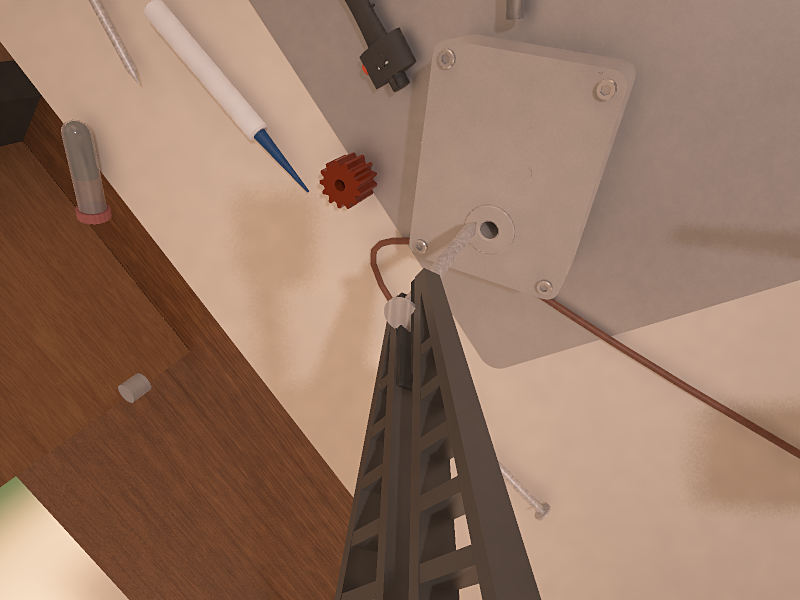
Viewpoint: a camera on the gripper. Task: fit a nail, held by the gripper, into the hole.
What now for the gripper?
Tilt the nail's rear end 2° left, pivoting on its leading end. Move the nail 4.7 mm right and 3.2 mm down in the image. Then slide it straight in.
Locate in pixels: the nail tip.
(475, 222)
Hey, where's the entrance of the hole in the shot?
(488, 230)
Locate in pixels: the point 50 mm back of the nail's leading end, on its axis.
(424, 286)
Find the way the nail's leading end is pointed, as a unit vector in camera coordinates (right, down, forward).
[0.42, -0.50, 0.76]
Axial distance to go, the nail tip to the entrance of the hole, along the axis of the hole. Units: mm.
2.1 mm
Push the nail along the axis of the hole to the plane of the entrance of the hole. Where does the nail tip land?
(477, 220)
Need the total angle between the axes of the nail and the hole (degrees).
3°
